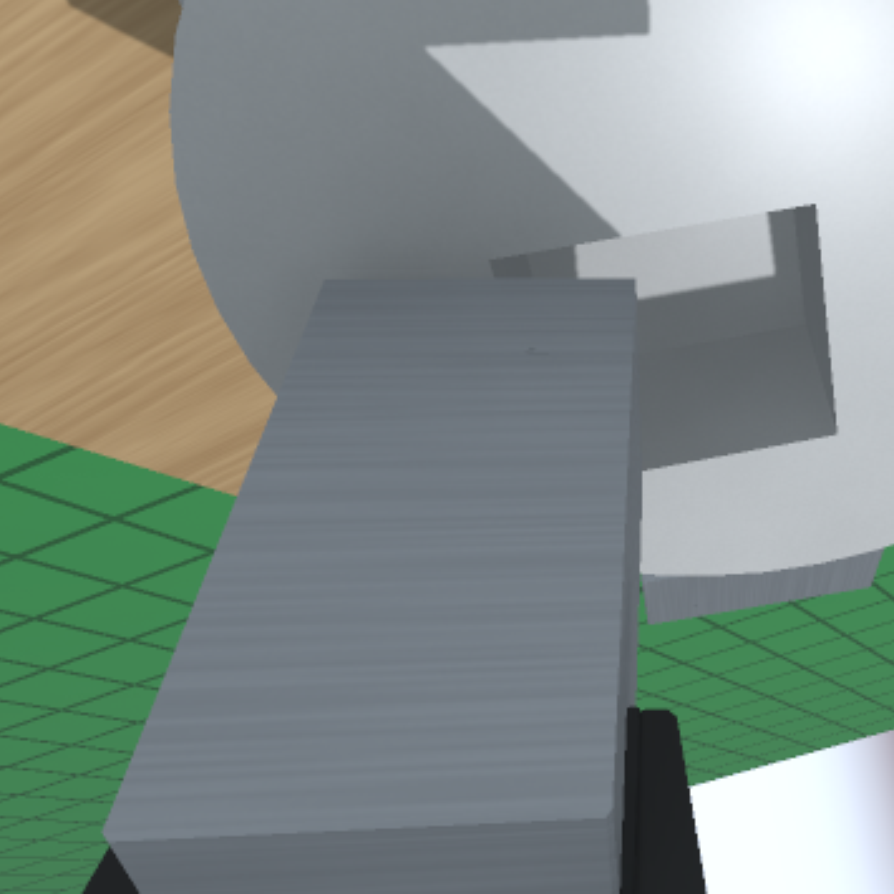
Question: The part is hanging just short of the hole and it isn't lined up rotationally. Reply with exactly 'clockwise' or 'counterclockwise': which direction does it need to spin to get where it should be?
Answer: counterclockwise
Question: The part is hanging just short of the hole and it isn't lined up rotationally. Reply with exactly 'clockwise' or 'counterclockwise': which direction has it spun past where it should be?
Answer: clockwise
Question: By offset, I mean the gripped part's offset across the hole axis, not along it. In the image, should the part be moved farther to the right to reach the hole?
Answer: Yes
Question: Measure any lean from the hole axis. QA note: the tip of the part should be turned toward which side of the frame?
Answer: Left
